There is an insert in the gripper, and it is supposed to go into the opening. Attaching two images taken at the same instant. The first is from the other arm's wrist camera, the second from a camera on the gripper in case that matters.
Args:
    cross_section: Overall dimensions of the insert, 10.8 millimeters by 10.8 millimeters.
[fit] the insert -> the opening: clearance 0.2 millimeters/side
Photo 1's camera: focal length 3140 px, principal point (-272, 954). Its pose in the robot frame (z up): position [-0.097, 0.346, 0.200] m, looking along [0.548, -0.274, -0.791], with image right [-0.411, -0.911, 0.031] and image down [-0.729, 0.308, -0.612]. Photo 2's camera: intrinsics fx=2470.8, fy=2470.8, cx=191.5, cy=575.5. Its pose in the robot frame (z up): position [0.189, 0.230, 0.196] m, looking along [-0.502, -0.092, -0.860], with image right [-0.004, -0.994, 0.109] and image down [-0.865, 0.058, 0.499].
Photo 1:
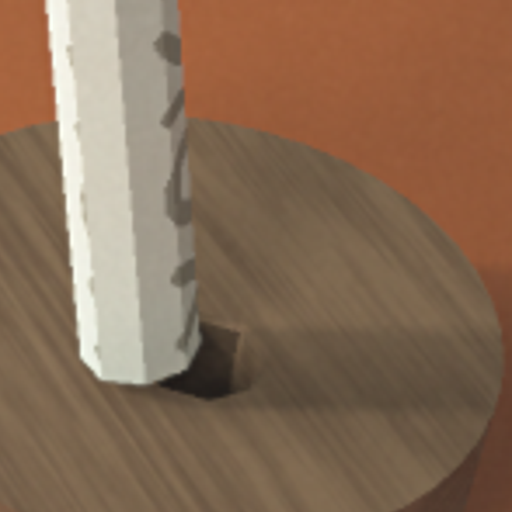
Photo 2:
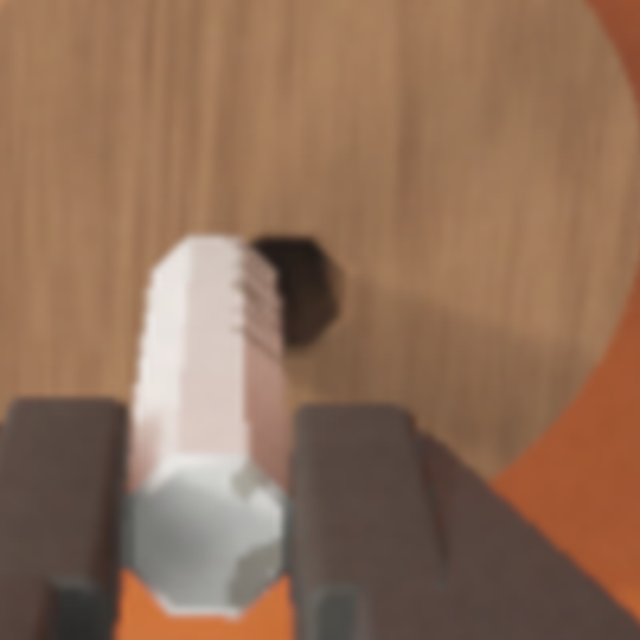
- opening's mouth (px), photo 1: (202, 355)
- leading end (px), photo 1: (140, 356)
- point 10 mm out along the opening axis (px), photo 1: (218, 276)
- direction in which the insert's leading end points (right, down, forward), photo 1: [0.16, 0.70, 0.70]
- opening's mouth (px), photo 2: (285, 296)
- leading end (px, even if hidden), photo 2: (213, 295)
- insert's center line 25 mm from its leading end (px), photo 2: (212, 364)
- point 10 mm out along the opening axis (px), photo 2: (301, 342)
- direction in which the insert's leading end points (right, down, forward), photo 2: [0.01, -0.33, 0.95]
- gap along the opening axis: 1.3 mm
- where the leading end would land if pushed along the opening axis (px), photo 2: (212, 290)
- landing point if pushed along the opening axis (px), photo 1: (139, 366)
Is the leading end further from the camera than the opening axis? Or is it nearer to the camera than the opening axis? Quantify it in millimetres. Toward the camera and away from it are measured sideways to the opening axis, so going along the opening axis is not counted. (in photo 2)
2.8 mm nearer
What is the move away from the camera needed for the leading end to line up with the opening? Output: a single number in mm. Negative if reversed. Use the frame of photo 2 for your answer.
2.8
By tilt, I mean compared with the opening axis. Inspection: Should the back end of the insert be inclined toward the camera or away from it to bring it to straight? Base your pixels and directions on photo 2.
The back end should be inclined 13° away from the camera.
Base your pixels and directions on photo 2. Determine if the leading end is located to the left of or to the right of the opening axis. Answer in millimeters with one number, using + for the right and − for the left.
-6.1
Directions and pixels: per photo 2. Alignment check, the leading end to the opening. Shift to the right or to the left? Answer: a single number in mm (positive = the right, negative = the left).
6.1
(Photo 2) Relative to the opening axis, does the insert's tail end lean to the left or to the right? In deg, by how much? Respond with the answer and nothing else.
3 degrees left
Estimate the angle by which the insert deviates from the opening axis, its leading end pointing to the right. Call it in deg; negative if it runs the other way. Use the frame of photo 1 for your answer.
12
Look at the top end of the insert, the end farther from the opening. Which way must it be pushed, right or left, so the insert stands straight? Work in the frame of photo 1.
Right
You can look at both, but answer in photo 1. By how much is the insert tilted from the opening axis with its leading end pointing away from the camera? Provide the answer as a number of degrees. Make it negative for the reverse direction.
-5
